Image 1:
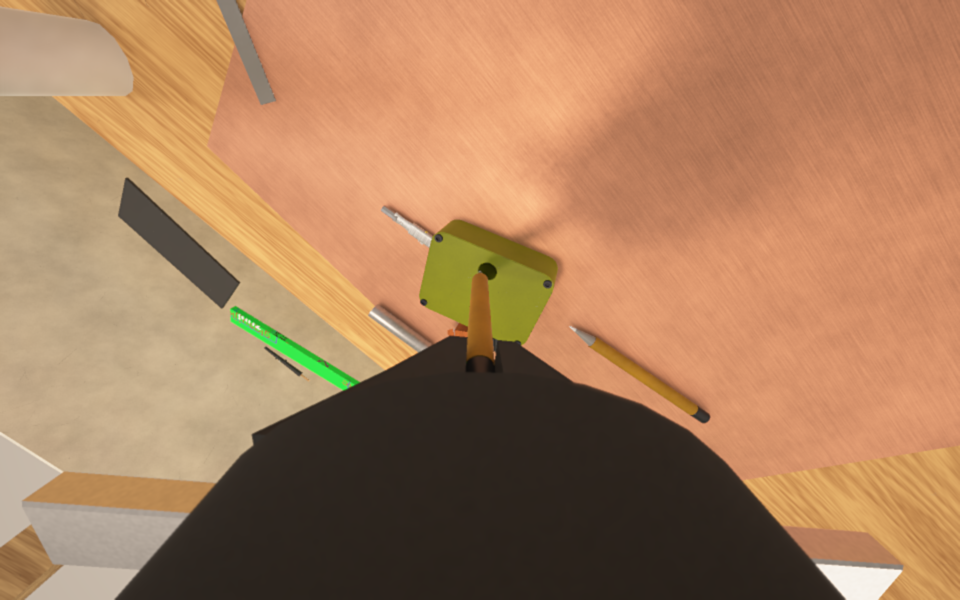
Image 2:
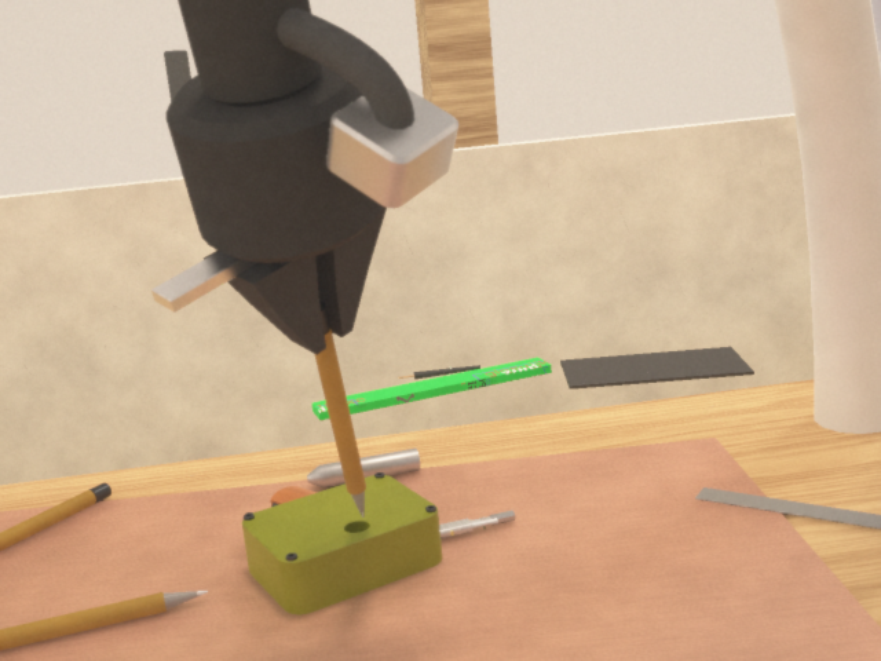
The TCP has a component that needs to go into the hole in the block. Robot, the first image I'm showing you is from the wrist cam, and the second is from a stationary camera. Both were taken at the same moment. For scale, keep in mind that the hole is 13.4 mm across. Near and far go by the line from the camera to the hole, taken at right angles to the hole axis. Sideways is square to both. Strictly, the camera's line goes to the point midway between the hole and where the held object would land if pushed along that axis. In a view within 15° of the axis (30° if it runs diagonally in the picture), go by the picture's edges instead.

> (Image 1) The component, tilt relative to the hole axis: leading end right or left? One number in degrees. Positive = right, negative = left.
-9
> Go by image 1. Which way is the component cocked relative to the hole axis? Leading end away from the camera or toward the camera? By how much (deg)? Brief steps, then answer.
Leading end at (479, 271)
50 mm back along its center line: (479, 296)
If it were straight, that would be at (453, 310)
The difference has a component of 23.2 px toward the camera
At about 1.45 px/mm, that's 23.2 / 1.45 = 16.0 mm
Its back end leans asin(16.0 / 50) = 19° that way, so its leading end points away from the camera
So: away, 19 deg
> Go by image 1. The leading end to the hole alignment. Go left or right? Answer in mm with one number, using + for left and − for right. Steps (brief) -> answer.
Leading end at (479, 271), hole at (487, 271)
Gap along the axis ≈ 3.6 mm
Pushed straight in, it lands at (481, 269)
Its miss has a component of 6.2 px left
Scale that way ≈ 1.45 px/mm
Offset = 6.2 / 1.45 = 4.3 mm
So: -4.3
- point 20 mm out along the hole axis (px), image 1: (478, 285)
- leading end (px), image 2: (363, 517)
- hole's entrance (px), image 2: (356, 526)
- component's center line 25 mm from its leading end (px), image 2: (355, 482)
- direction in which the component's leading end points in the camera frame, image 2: [0.12, 0.80, 0.59]
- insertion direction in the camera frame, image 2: [0.09, 0.96, 0.27]
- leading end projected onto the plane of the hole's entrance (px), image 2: (364, 523)
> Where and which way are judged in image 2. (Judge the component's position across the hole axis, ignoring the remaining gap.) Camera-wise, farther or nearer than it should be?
Farther
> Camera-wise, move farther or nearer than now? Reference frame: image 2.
Nearer
